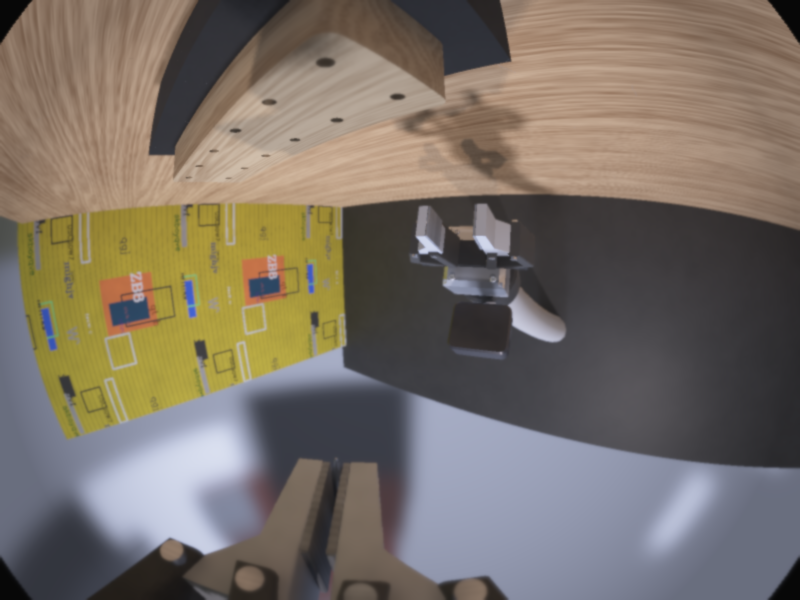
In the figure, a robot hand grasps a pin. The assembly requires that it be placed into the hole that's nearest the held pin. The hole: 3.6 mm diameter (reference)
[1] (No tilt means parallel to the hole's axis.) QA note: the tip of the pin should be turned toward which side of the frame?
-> Left
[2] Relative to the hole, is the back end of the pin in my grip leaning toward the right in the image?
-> No
